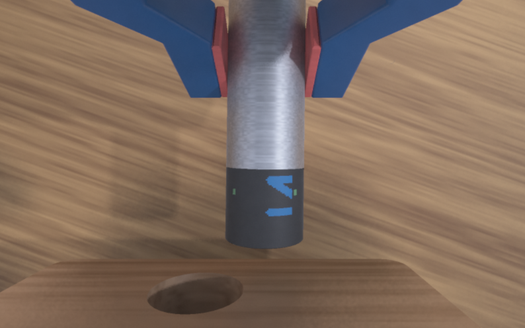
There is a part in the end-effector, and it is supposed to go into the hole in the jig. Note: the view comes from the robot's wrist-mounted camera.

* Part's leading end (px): (264, 237)
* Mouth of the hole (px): (196, 290)
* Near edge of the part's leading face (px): (268, 250)
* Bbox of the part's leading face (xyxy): [225, 228, 303, 250]
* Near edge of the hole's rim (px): (190, 314)
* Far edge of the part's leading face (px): (260, 228)
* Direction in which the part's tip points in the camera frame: [-0.01, 1.00, -0.01]
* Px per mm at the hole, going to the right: 4.1
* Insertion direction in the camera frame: [0.00, 1.00, -0.01]
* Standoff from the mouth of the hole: 10.8 mm
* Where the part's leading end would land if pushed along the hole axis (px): (264, 277)
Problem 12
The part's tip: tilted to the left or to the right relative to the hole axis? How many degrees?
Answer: 1° left
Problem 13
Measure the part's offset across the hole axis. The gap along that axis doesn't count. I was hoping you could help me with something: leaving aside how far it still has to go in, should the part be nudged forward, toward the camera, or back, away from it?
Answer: forward
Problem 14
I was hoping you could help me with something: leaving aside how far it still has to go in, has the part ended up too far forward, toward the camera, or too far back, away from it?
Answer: back
